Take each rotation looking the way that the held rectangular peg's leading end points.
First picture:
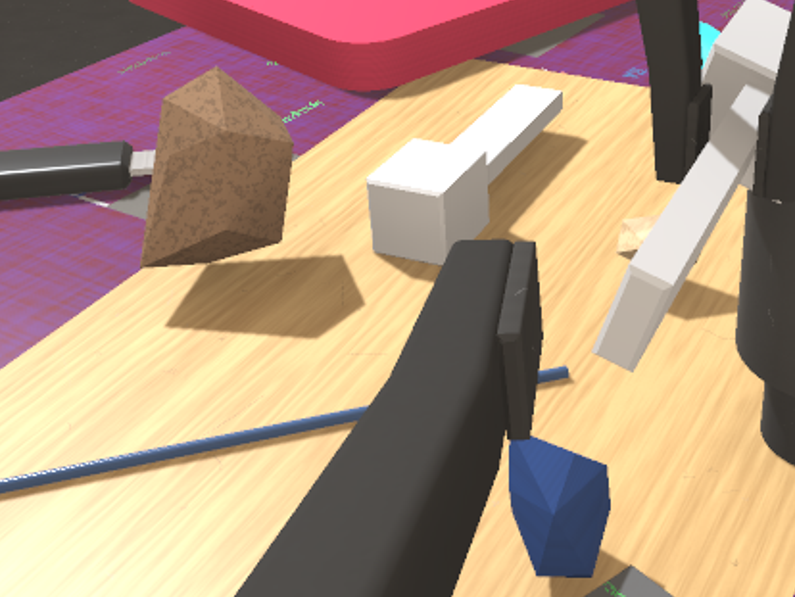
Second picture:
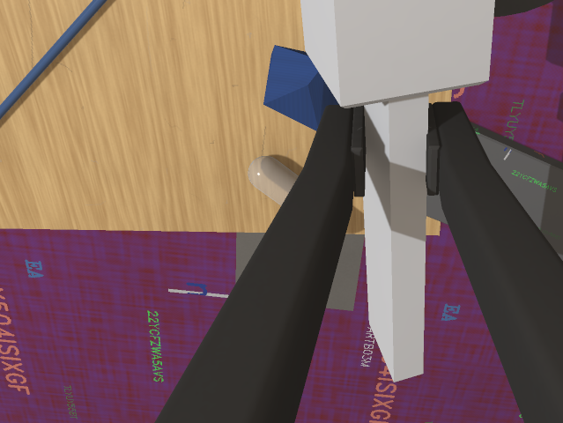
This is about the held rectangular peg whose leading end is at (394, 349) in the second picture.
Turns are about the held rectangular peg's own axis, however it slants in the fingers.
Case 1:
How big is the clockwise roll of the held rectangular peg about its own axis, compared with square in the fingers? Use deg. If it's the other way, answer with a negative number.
-18.6
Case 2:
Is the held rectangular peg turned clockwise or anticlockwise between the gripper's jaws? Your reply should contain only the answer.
anticlockwise
